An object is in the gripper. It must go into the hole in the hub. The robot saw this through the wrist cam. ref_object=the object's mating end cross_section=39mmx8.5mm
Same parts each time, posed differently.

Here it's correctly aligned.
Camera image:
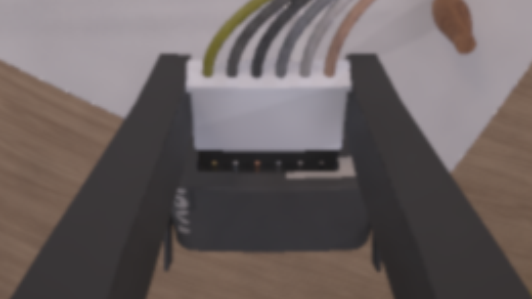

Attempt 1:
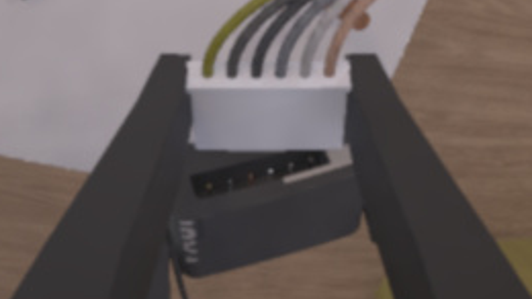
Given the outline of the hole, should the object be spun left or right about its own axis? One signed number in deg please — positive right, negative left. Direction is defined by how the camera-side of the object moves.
18.9

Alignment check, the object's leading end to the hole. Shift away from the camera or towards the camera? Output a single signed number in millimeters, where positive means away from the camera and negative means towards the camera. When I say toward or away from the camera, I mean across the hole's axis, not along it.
-1.5

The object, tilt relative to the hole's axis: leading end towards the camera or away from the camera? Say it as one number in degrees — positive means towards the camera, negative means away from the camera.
-0.4

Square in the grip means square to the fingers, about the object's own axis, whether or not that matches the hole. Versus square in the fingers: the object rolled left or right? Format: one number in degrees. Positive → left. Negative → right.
0.2

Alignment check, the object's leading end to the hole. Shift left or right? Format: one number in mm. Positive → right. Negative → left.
-2.3

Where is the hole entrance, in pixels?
x=260, y=170

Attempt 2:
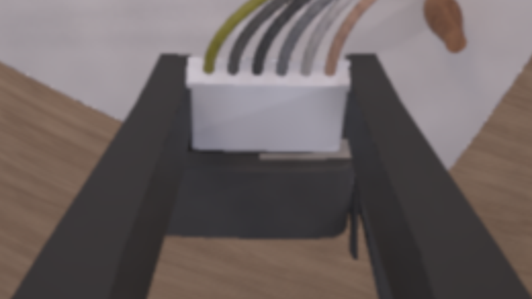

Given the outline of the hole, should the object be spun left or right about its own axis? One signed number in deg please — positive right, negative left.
-0.6

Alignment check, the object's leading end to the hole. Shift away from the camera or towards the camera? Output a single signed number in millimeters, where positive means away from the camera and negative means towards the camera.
2.3

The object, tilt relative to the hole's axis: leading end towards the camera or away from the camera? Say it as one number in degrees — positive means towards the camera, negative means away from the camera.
0.6

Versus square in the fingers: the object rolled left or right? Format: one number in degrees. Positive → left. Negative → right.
0.0

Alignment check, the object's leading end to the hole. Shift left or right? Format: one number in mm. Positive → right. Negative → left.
-6.6

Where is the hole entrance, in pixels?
x=241, y=140

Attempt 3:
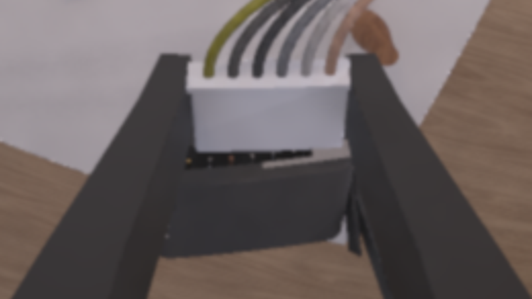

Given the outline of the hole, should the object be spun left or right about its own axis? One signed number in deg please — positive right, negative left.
8.3

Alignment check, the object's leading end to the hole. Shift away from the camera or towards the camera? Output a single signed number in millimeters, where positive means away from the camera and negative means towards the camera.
3.3

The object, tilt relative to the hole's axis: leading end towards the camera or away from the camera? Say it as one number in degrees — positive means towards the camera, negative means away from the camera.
-4.9

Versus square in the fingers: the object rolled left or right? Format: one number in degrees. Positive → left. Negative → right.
-1.8

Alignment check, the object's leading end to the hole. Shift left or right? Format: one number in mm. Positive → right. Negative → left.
-7.2

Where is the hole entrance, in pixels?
x=242, y=153

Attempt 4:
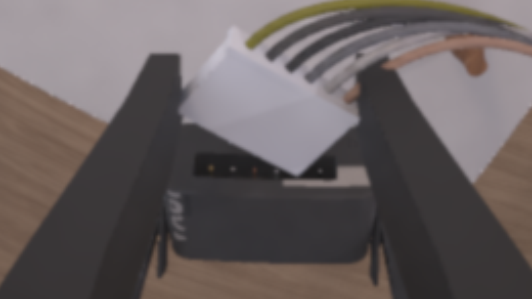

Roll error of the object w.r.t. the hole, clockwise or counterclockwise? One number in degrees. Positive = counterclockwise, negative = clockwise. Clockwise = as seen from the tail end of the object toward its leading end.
-3.9

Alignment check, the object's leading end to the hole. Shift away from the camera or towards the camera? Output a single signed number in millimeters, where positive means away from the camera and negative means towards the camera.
-1.4

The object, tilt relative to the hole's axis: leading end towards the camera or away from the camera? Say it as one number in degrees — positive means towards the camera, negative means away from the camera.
3.9

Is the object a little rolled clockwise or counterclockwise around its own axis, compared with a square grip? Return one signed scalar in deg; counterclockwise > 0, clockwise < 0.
-4.6

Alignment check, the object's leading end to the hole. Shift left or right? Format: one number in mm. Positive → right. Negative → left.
7.1

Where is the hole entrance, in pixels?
x=265, y=167

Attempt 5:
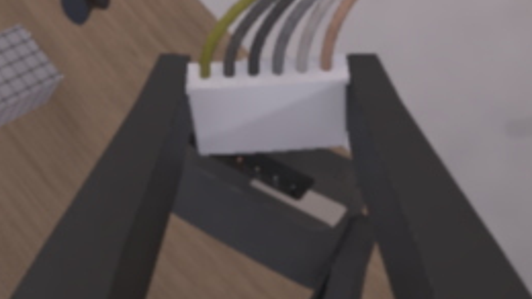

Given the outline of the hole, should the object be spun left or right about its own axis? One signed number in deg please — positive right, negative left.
-35.9

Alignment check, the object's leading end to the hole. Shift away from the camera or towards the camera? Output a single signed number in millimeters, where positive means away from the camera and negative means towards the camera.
1.5

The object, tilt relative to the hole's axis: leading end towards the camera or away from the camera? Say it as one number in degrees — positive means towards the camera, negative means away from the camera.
1.4

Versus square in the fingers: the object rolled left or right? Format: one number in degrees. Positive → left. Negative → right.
-1.6

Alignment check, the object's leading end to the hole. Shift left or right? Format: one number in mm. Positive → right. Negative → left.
-6.8

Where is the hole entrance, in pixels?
x=248, y=161

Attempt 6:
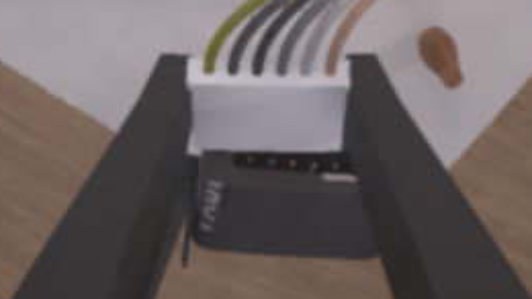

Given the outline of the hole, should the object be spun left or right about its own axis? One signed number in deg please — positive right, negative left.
0.2

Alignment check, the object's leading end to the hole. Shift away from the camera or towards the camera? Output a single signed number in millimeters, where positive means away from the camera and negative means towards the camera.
2.8

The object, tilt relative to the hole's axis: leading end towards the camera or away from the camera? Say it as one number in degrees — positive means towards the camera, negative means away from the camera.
-2.4

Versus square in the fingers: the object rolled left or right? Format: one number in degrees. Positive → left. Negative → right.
0.5

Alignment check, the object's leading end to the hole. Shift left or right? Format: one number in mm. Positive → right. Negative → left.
11.4

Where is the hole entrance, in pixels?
x=304, y=160

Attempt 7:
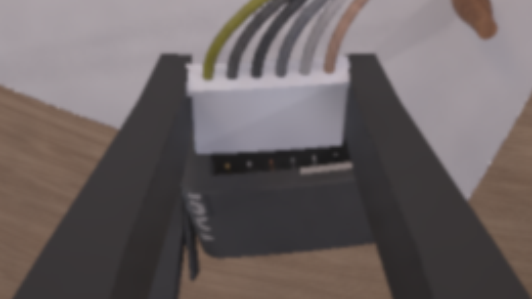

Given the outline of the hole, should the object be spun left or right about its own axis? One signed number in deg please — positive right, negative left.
-2.3

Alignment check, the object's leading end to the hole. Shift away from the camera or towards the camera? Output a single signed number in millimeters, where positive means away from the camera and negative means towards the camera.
-1.4

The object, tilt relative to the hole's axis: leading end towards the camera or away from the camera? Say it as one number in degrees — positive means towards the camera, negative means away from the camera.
-2.2

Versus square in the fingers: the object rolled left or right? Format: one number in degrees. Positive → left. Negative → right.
-4.3

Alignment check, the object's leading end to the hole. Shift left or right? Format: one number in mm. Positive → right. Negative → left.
2.6

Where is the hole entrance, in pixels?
x=281, y=157
